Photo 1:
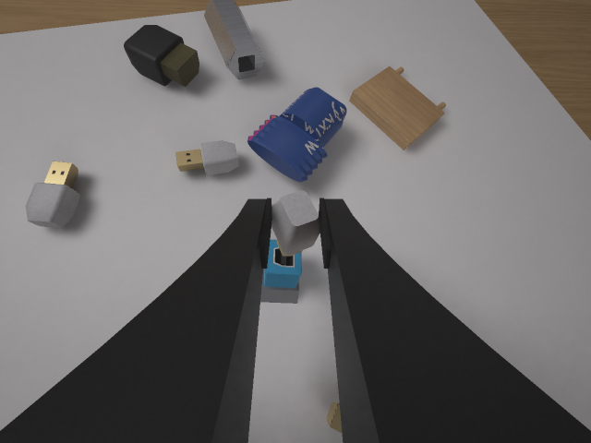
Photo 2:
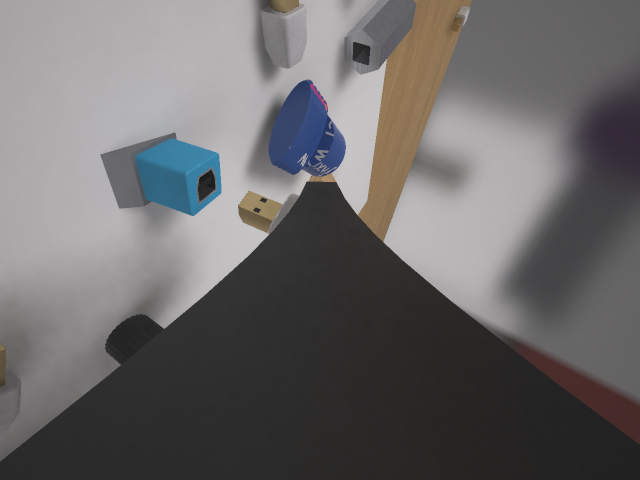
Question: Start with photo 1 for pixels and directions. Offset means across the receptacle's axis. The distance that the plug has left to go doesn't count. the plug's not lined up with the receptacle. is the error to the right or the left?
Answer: to the right
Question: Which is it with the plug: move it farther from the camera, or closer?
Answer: Move it farther from the camera, 2.7 mm.
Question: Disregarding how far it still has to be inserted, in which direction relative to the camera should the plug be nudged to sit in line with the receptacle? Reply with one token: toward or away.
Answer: away
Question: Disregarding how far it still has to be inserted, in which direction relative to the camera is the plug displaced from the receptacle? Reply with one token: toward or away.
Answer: toward
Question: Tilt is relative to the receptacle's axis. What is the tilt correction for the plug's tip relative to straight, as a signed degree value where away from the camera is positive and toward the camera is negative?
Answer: -6.4°
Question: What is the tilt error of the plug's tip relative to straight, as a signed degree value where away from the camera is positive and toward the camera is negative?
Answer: +6.4°
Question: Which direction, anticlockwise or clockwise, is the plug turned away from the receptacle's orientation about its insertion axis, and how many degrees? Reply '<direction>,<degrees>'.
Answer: anticlockwise,25.4
